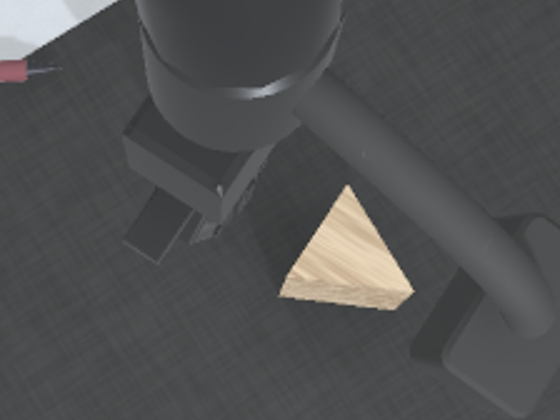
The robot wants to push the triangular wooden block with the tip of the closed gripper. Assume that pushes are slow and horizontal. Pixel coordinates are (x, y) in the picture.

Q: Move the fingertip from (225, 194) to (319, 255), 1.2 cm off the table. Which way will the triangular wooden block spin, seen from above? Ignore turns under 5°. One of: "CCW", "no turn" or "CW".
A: no turn

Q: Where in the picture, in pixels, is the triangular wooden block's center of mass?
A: (342, 262)

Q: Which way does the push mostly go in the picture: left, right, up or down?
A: right
